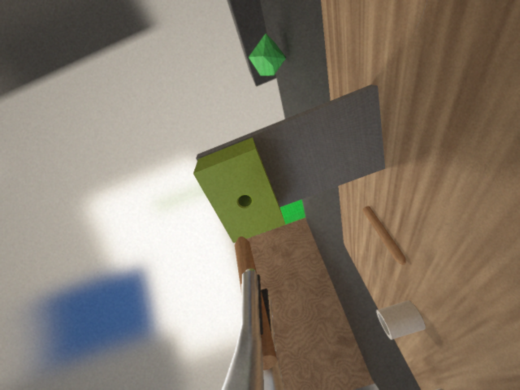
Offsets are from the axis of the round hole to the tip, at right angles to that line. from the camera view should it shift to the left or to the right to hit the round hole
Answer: to the right

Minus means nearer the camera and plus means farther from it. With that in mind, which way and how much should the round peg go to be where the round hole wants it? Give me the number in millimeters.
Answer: -4.8 mm

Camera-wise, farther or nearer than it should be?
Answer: Farther

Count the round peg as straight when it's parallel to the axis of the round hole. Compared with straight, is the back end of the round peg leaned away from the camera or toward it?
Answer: Toward the camera

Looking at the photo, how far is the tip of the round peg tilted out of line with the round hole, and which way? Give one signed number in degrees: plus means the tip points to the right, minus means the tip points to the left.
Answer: -5°

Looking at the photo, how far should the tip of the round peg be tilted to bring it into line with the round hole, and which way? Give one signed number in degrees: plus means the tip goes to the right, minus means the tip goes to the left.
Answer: 5°

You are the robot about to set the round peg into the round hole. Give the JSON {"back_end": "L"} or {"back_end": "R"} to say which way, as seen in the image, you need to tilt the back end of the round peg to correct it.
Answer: {"back_end": "L"}
